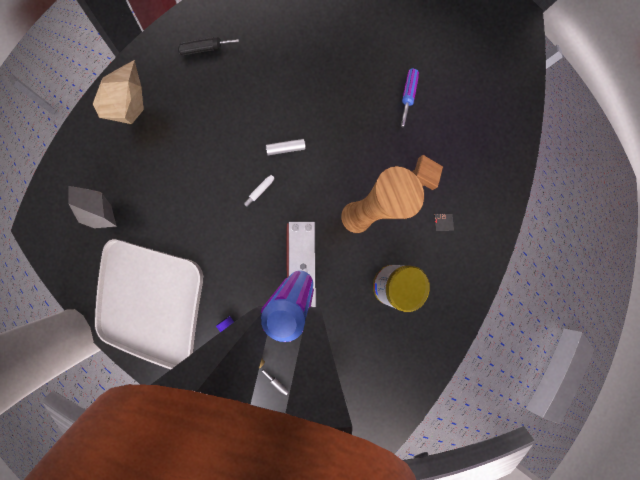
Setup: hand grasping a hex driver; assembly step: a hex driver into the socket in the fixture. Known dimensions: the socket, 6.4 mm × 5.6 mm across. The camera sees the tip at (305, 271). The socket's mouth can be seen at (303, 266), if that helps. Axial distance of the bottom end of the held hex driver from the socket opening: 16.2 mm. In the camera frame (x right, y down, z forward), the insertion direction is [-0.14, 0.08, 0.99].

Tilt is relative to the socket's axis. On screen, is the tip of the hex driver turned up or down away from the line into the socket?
up

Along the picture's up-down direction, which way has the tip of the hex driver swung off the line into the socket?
Upward

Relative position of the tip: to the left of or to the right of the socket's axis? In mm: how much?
1 mm right

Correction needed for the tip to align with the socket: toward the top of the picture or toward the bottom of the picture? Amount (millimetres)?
3 mm up

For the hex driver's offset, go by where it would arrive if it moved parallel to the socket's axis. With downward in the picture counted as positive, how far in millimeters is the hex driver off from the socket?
+3 mm

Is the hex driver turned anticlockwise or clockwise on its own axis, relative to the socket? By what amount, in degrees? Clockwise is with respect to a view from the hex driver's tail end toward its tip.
Unclear from this view: somewhere between 21° clockwise and 17° anticlockwise. I'd look again from closer, or from another side.
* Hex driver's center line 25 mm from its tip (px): (303, 276)
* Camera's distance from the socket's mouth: 23.2 cm
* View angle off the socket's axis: 5°
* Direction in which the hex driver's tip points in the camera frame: [0.01, -0.03, 1.00]
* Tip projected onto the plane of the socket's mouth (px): (304, 270)
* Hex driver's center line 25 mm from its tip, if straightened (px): (308, 273)
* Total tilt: 11°
